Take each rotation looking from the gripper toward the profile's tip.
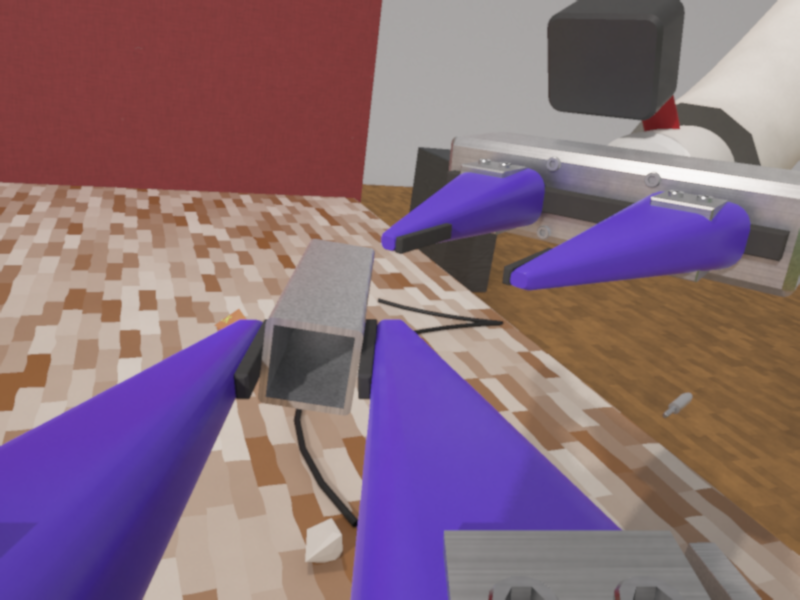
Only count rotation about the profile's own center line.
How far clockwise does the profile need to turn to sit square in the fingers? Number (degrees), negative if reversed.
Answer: -10
